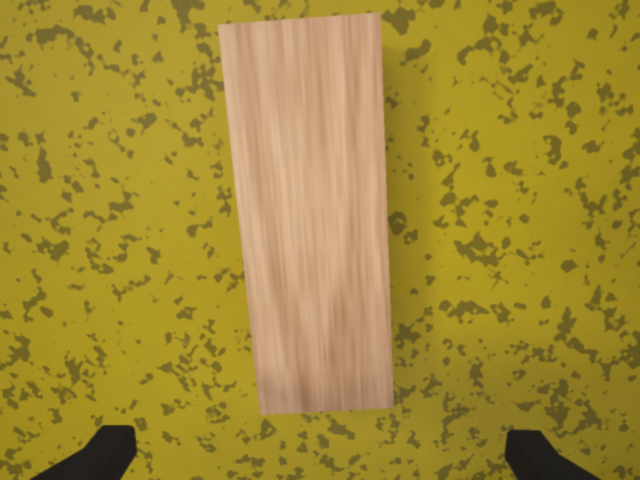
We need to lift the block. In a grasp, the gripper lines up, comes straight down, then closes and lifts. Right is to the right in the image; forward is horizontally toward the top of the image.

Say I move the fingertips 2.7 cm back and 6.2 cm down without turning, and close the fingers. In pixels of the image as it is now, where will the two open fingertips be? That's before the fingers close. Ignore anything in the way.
[202, 398] and [438, 401]

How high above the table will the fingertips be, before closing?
2.2 cm

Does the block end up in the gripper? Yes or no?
No

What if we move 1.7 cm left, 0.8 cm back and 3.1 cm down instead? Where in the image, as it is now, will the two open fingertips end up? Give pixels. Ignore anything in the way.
[130, 400] and [419, 404]

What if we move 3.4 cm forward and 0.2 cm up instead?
[121, 334] and [520, 338]
